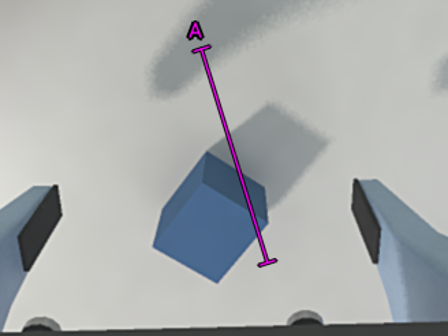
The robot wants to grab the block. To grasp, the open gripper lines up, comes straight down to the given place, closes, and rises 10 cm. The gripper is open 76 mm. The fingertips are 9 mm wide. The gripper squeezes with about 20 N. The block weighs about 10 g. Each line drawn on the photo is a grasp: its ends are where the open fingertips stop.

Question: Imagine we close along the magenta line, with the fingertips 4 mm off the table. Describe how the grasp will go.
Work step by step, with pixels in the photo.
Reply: Open fingertips: (201, 49) and (267, 262)
Way in: clear.
The fingers overlap it by 15 mm from their tips.
They meet a corner or a slope.
That's too steep for friction to hold.
Answer: It slips out as the fingers close.
